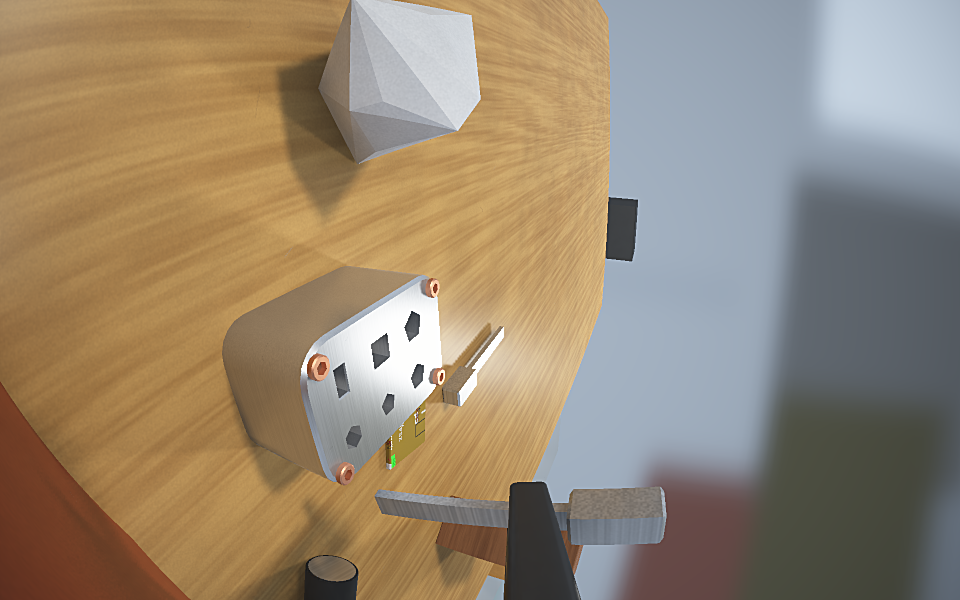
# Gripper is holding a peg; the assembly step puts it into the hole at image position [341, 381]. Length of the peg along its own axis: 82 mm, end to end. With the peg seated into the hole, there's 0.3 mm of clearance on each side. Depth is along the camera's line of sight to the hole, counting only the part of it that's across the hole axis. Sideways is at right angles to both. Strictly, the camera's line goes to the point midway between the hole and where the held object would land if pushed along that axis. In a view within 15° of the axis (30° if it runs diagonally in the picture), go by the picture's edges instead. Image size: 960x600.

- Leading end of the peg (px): (379, 501)
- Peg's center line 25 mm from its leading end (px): (456, 511)
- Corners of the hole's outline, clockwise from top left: (334, 371), (343, 363), (349, 391), (340, 399)
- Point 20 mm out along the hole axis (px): (408, 400)
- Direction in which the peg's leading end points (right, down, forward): [-0.96, 0.07, 0.29]
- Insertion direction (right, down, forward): [-0.92, -0.12, 0.37]
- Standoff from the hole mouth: 3.7 mm
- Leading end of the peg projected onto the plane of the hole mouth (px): (369, 497)
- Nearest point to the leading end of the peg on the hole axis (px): (353, 385)
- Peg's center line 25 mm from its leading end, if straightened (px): (453, 528)
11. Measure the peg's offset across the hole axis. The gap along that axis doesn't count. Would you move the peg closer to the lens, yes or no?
Yes
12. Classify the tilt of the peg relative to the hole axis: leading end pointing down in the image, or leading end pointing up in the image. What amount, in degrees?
12° down
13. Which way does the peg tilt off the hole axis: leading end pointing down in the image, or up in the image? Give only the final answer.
Down
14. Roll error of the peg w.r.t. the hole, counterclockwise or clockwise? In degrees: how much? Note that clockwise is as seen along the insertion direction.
0°
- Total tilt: 12°
